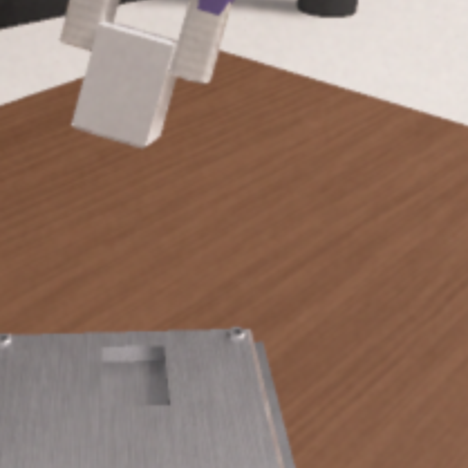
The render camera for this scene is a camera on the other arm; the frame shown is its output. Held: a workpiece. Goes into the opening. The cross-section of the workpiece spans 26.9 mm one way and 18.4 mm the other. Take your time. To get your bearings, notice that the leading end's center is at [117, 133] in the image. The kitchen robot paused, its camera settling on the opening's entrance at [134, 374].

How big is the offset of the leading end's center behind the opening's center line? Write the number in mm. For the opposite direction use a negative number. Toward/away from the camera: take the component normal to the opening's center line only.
-5

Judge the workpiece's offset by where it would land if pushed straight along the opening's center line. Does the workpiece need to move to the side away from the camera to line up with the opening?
Yes

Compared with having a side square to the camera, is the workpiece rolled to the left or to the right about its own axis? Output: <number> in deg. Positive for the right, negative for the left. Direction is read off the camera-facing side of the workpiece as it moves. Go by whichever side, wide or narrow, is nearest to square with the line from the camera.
-8

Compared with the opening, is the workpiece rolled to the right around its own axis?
No

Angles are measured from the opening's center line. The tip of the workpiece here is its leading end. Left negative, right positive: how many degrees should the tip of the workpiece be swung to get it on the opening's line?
15°

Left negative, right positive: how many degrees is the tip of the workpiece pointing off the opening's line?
-15°

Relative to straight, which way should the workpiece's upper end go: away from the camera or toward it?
Its upper end should go toward the camera.

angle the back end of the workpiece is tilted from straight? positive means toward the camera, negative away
-16°
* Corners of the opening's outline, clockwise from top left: [101, 347], [164, 345], [170, 404], [101, 407]
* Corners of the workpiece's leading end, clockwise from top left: [75, 128], [95, 120], [155, 138], [141, 148]
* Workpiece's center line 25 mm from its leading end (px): [143, 37]
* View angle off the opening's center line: 52 degrees
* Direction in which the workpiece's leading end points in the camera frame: [-0.27, 0.95, 0.15]
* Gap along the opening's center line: 80 mm
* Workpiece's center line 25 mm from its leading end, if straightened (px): [117, 38]
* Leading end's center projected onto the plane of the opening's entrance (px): [118, 386]
